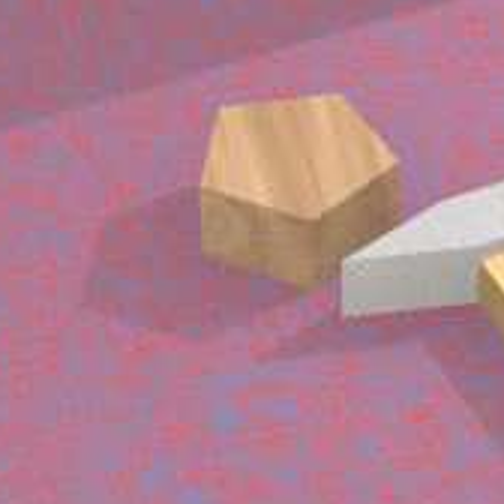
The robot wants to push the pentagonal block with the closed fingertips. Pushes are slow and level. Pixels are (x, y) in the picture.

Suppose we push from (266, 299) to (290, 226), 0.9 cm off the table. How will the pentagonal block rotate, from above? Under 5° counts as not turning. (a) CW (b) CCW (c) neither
c

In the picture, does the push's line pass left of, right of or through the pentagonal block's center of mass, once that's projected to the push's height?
Through it

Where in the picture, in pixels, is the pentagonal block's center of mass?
(295, 187)

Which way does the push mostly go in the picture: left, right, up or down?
up
